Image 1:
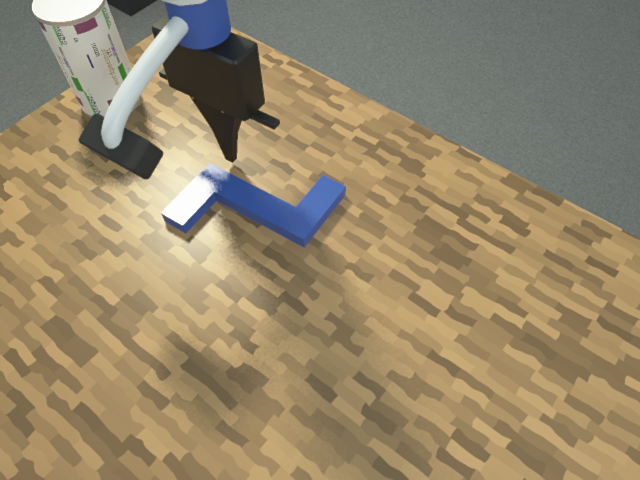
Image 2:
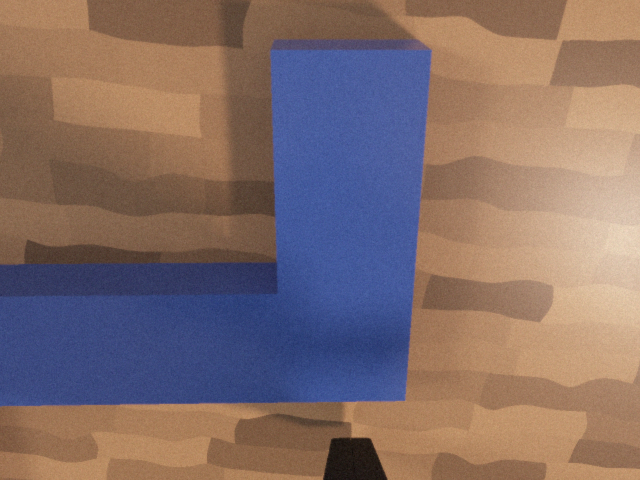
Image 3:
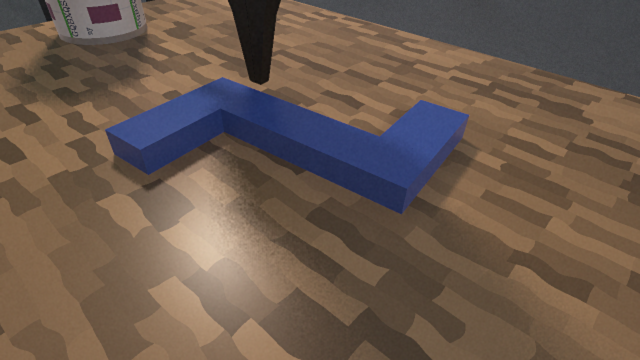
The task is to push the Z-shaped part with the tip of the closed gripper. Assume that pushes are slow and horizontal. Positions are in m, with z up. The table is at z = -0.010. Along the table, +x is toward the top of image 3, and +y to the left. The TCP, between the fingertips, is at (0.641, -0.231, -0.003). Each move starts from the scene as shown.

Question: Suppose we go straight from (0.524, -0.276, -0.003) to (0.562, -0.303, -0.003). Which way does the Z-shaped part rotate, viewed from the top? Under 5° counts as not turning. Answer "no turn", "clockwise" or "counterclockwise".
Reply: counterclockwise

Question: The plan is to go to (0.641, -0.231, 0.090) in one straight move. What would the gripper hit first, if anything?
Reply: Nothing

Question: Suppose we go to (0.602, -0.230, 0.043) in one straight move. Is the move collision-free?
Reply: Yes.

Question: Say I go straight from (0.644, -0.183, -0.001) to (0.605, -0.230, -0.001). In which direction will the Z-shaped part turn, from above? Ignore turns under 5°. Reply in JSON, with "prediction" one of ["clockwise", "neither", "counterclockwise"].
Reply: {"prediction": "neither"}

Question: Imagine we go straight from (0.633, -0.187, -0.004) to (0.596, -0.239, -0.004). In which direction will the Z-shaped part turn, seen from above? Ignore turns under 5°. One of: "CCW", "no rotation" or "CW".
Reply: no rotation

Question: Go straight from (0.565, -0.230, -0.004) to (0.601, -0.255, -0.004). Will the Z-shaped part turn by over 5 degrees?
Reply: Yes.

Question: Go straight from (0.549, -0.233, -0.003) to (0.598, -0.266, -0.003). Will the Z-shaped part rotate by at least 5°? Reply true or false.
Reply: false

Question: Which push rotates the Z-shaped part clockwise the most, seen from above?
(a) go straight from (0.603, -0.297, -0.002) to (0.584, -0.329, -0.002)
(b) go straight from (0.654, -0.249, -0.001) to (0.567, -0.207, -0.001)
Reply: (a)

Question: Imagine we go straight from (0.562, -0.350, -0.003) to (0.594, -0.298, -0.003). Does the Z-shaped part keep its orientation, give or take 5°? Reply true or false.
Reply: false

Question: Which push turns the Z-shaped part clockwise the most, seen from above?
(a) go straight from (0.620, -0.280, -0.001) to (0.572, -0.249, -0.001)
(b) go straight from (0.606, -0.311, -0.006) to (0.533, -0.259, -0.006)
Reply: (b)

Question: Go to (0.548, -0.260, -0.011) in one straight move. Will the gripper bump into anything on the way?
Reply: Yes.

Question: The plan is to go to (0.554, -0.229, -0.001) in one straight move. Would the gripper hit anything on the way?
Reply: Yes

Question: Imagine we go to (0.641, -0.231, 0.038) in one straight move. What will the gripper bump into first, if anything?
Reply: Nothing

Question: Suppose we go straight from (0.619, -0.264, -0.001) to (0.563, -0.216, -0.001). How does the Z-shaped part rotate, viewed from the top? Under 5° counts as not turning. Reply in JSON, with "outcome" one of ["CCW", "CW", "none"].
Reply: {"outcome": "CCW"}

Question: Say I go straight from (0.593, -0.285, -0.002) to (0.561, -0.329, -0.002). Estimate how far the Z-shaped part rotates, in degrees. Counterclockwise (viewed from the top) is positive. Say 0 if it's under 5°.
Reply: -10

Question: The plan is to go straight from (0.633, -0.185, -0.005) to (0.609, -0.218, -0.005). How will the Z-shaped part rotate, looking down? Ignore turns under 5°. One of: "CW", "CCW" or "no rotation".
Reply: no rotation

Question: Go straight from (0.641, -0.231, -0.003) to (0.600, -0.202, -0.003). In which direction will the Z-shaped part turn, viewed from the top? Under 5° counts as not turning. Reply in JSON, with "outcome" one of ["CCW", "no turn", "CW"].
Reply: {"outcome": "CCW"}
